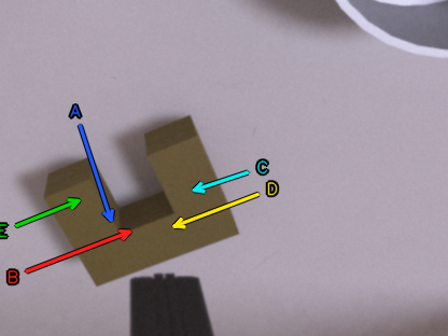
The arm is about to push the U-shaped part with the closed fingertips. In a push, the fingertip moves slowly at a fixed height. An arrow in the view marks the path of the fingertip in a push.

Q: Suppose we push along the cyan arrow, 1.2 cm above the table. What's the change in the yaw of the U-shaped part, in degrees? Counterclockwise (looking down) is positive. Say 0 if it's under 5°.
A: 0
